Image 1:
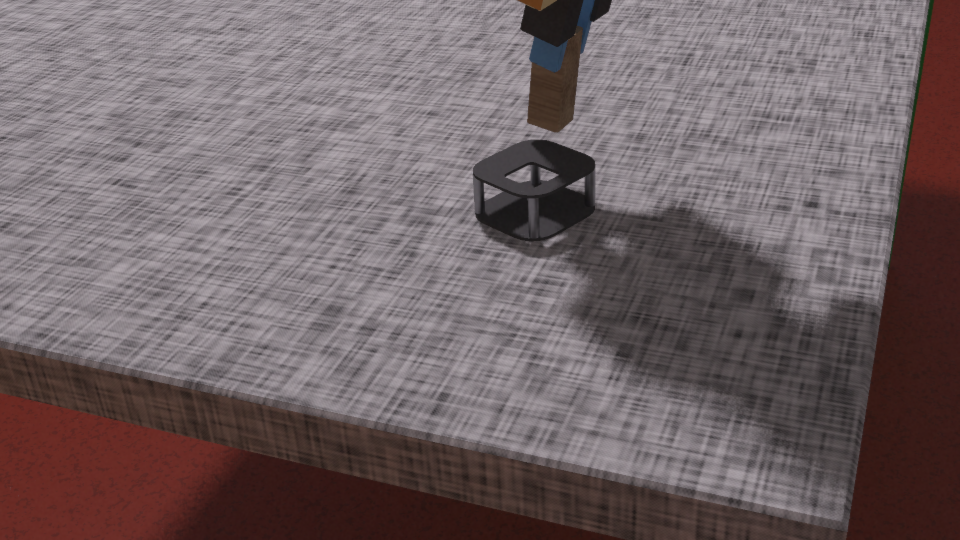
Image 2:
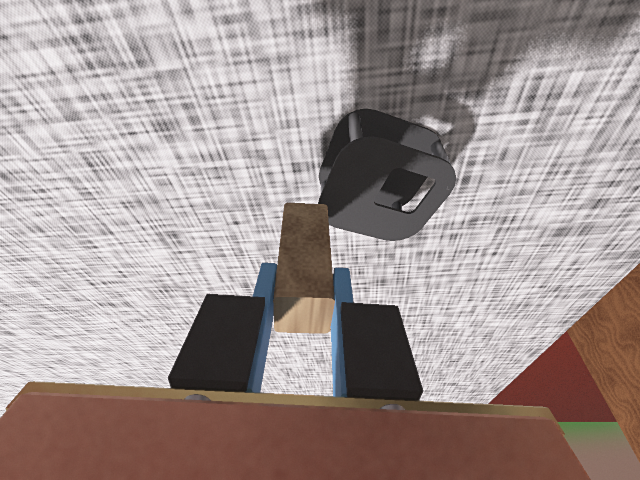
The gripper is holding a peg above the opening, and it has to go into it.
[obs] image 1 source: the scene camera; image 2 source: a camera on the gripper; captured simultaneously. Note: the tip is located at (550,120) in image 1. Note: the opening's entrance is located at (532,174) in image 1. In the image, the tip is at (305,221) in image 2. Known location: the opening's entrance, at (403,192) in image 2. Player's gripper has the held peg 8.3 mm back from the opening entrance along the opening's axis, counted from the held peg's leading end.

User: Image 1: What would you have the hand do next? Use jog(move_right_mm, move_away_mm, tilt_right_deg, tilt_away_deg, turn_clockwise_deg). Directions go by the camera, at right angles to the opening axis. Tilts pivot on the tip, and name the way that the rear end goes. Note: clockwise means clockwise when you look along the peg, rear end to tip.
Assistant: jog(-9.1, -40.5, -5, 5, 14)
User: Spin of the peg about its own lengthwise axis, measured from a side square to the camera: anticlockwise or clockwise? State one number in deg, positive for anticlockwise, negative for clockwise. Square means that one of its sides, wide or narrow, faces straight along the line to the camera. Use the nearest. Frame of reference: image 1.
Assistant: -26
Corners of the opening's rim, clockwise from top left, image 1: (501,175), (531,160), (562,173), (533,188)
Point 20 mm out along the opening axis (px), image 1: (530,135)
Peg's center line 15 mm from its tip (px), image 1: (552,93)
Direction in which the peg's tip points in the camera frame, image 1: [-0.04, 0.79, 0.61]
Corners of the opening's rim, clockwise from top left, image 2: (394,166), (439,180), (412,215), (371,204)
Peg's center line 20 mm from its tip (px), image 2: (304,253)
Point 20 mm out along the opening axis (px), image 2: (412,226)
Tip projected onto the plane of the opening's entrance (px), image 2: (306,207)
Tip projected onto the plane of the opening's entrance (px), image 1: (550,136)
